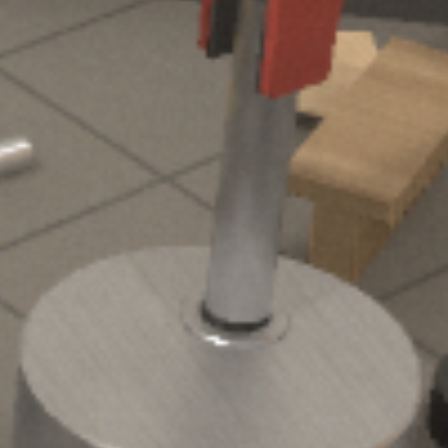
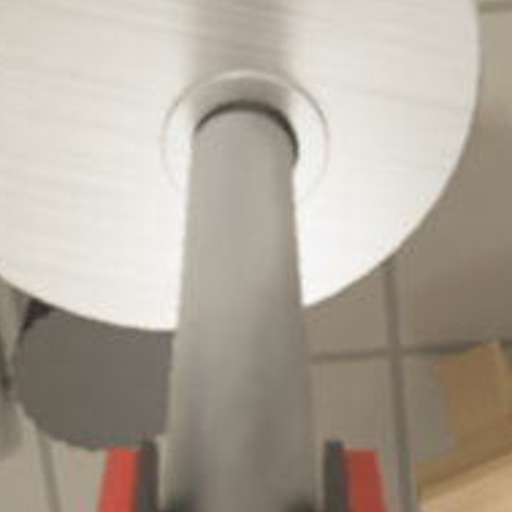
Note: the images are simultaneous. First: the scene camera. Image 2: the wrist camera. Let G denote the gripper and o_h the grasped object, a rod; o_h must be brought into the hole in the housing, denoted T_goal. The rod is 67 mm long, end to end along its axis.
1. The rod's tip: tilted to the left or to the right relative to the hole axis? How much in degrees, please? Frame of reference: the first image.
0.0°
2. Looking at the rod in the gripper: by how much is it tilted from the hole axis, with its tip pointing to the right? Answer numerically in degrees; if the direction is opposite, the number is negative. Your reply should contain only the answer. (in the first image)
0.0
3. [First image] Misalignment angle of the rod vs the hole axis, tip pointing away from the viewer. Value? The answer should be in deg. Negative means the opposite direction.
-0.6
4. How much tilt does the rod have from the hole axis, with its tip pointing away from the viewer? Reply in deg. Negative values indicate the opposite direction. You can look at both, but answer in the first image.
-0.6
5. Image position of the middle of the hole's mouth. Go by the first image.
(235, 312)
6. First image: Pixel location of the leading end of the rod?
(237, 304)
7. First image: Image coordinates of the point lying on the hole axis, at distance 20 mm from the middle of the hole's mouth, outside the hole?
(246, 222)
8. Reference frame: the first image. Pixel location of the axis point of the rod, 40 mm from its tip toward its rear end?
(260, 119)
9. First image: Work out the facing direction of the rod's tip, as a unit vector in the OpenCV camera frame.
[-0.08, 0.86, 0.51]
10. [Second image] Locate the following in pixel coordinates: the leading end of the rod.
(241, 158)
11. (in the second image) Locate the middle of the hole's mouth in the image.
(245, 149)
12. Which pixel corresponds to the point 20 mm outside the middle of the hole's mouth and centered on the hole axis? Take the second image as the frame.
(244, 251)
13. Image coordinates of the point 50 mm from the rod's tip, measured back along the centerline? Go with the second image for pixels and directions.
(241, 509)
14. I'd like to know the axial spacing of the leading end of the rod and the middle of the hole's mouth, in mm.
2.2 mm
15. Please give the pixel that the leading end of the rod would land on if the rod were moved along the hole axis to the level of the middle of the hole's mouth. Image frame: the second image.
(241, 149)
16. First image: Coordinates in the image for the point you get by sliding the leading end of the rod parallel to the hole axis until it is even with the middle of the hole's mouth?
(236, 313)
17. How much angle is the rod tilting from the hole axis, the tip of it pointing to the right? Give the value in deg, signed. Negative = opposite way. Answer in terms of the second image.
-0.5
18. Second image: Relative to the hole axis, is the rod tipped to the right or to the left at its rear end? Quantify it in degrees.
right, 0.5°
